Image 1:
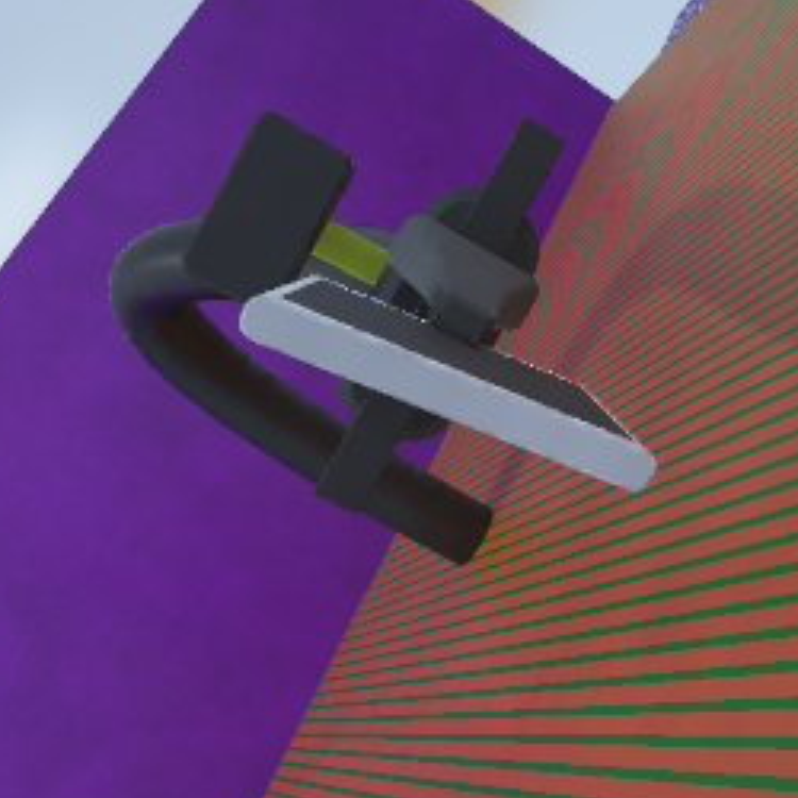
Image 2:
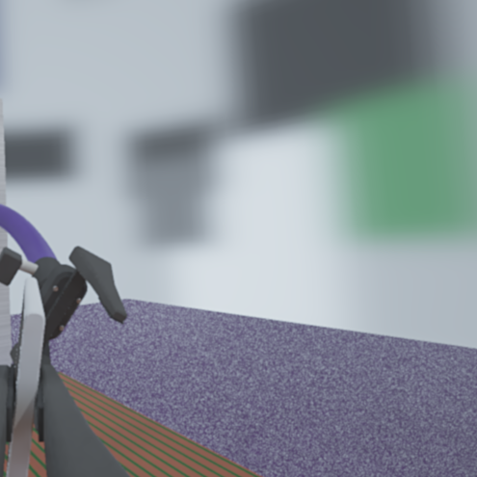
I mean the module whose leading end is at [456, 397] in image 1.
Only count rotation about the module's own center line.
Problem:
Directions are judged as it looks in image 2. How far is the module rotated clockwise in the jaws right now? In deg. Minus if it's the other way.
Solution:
6
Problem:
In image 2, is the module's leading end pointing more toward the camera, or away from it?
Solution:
Away
